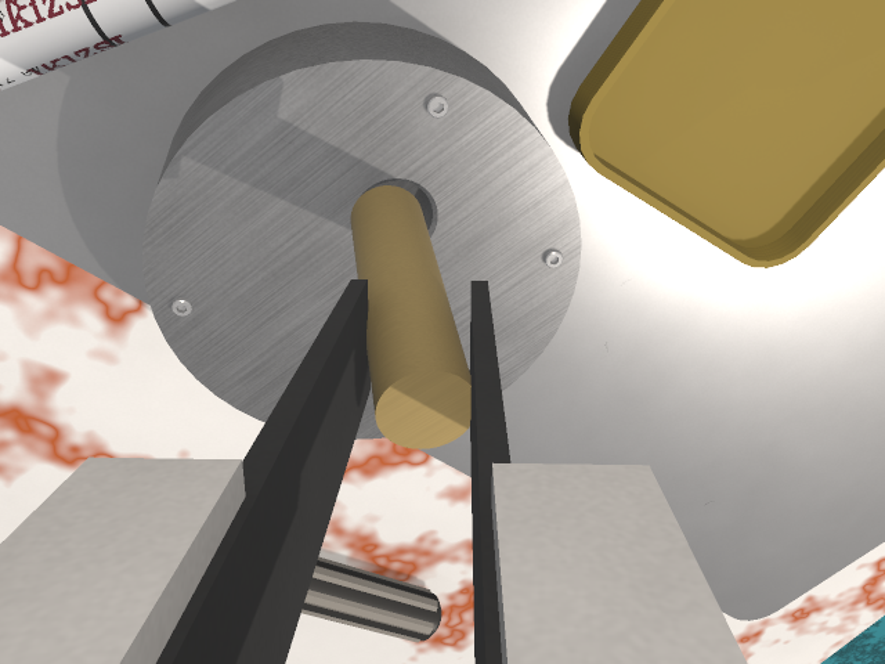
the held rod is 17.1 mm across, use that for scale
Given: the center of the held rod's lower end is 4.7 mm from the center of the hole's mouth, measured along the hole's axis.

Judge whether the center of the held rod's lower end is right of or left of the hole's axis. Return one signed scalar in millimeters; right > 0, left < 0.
-2
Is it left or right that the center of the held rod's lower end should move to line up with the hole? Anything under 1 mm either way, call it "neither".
right
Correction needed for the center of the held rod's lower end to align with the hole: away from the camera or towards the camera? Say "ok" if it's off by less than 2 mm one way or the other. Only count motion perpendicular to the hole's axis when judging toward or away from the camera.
away
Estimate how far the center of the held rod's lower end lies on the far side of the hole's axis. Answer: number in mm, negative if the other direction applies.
-3
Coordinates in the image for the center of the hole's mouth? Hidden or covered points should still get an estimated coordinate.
(395, 218)
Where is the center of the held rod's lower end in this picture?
(386, 218)
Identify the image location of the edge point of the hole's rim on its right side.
(433, 210)
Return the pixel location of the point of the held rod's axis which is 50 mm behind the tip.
(412, 343)
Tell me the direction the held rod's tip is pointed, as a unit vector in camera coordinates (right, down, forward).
[-0.16, -0.59, 0.79]
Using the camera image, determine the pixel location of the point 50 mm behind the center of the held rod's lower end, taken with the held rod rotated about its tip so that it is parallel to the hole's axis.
(412, 343)
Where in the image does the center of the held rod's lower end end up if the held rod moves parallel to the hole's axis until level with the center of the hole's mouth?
(384, 209)
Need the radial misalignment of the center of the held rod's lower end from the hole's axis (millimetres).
4 mm
